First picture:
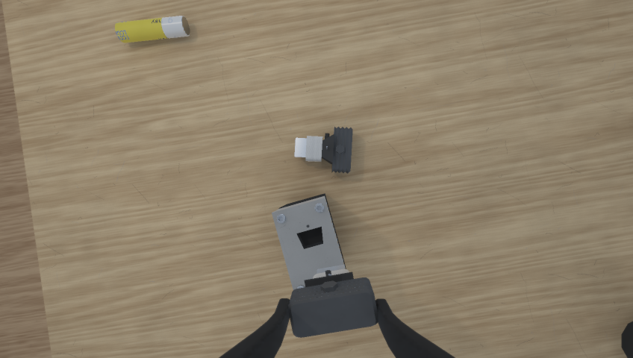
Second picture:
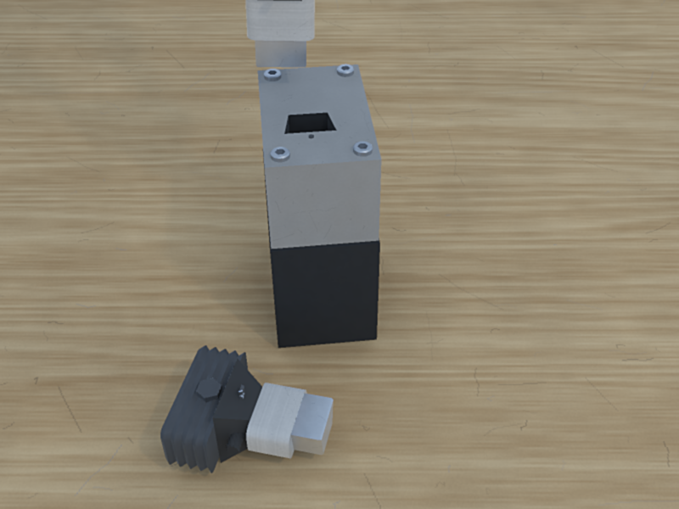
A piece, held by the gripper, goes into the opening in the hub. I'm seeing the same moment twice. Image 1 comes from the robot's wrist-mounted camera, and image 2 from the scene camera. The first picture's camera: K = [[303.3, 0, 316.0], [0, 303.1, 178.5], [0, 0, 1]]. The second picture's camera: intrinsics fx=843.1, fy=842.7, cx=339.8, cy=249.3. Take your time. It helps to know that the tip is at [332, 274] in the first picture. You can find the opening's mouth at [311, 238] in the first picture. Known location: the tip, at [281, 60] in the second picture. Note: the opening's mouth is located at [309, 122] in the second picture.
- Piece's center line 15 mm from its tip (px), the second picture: [280, 20]
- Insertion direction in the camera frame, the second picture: [0.01, 0.74, 0.67]

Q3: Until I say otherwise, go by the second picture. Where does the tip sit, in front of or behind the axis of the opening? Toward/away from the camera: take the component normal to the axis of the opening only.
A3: Behind

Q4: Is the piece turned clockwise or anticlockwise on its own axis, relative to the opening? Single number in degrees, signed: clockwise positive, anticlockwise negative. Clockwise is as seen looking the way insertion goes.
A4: +5

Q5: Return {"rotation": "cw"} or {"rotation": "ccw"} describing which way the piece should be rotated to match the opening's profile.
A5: {"rotation": "ccw"}
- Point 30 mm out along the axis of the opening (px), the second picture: [306, 44]

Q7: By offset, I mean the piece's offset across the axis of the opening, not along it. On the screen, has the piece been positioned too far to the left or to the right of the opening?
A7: It has been positioned too far to the left.

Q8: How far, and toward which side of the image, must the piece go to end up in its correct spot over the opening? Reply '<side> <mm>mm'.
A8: right 8.7mm
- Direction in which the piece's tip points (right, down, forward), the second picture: [-0.02, 0.79, 0.62]
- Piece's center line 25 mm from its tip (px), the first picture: [332, 291]
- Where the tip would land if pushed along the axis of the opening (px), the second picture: [283, 86]

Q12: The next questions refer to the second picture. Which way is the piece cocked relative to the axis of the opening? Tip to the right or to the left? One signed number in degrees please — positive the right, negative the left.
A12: -2
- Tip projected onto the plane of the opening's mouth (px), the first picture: [331, 270]
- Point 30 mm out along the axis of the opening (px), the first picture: [309, 247]
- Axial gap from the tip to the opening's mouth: 10.8 mm
